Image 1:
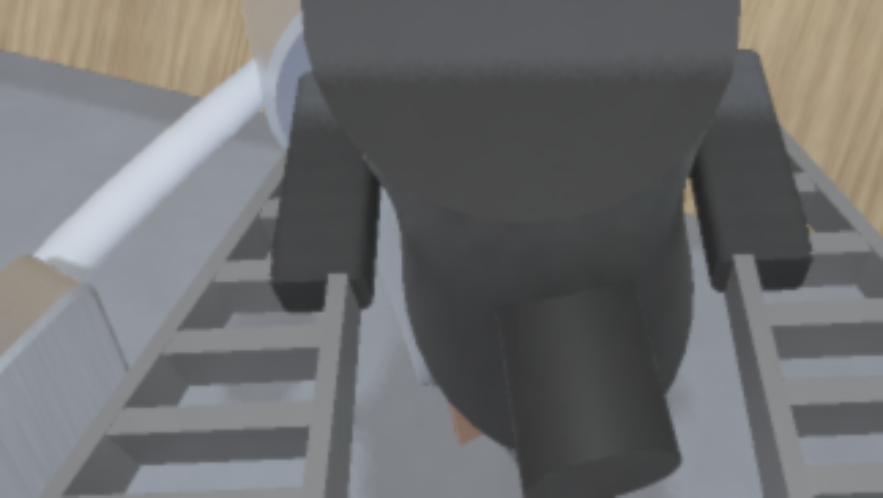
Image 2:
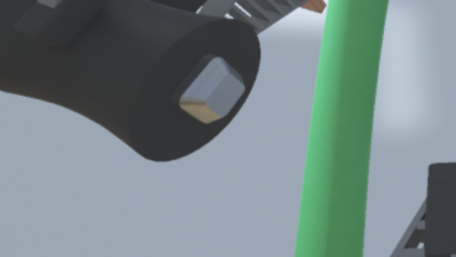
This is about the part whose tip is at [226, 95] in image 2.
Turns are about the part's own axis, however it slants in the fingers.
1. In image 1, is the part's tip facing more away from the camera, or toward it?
away
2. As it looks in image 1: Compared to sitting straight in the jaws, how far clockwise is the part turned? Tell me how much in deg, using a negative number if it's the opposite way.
-8
